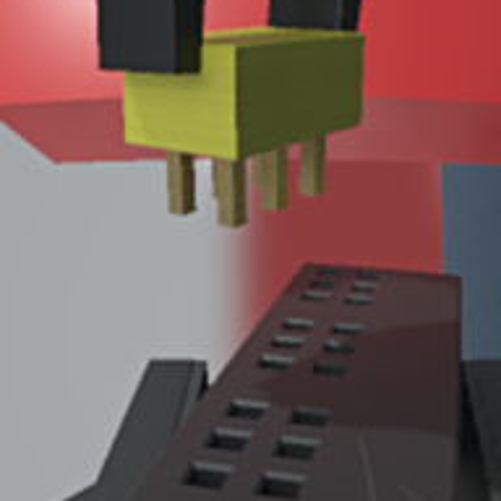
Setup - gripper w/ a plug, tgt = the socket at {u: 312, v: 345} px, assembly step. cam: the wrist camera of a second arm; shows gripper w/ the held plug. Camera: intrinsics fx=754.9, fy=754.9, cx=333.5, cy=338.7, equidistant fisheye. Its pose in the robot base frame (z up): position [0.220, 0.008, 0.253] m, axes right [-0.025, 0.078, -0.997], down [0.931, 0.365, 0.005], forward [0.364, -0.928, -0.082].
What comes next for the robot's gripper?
Tilt the plug's back end 6° further from the camera, pivoting on its leading end. Twist it 24° anticlockwise, as seen from its back end. Shift the plug 9.0 mm to the right and 11.7 mm further from the camera. Then guide it straight in.

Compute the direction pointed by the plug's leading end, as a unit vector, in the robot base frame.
[1.00, -0.10, -0.01]

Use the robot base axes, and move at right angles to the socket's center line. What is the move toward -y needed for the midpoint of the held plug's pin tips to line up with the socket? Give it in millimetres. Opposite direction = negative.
11.5

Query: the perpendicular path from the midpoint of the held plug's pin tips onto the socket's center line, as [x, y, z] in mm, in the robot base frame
[0.1, -11.5, -9.2]

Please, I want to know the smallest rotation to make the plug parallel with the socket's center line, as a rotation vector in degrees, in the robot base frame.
[0, -1, 6]

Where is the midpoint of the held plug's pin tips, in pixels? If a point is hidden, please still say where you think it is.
[249, 202]

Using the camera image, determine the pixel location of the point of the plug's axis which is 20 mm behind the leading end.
[248, 43]

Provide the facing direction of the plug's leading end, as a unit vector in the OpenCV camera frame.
[-0.03, 0.89, 0.45]

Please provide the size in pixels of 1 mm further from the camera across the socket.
2.5

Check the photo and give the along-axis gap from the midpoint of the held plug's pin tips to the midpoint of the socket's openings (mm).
24.0 mm

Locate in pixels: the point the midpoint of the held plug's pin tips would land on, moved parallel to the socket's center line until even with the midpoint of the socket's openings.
[249, 376]

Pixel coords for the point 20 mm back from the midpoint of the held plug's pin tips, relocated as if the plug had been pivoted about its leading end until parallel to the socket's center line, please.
[252, 42]
